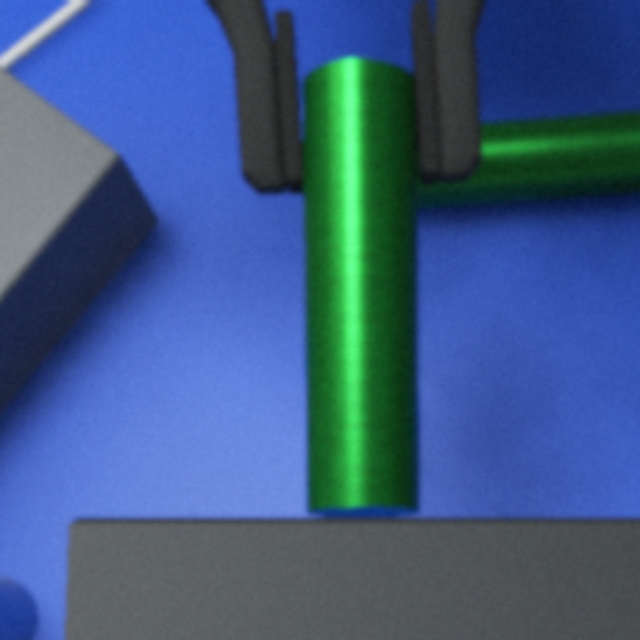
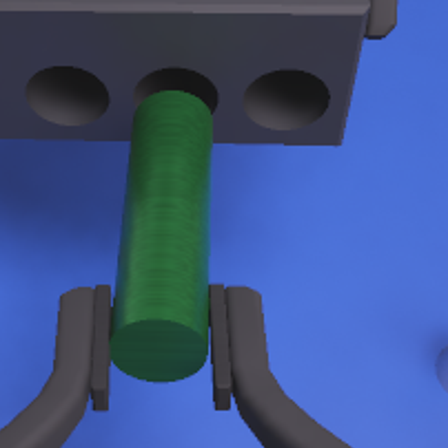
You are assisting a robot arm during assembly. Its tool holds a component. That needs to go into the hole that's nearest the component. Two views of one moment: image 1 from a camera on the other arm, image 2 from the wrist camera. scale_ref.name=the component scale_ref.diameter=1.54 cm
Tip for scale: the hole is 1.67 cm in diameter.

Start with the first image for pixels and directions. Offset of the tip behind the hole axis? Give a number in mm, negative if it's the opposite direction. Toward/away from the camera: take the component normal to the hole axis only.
-0.1
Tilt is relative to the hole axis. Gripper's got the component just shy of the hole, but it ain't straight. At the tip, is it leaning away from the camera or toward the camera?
Away
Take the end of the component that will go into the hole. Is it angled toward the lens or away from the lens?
Away from the lens
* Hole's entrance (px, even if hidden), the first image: [361, 560]
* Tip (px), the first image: [363, 512]
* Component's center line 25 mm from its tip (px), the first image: [361, 327]
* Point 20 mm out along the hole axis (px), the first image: [361, 418]
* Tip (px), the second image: [172, 123]
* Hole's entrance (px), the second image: [175, 98]
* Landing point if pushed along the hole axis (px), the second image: [174, 98]
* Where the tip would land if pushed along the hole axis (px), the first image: [363, 560]
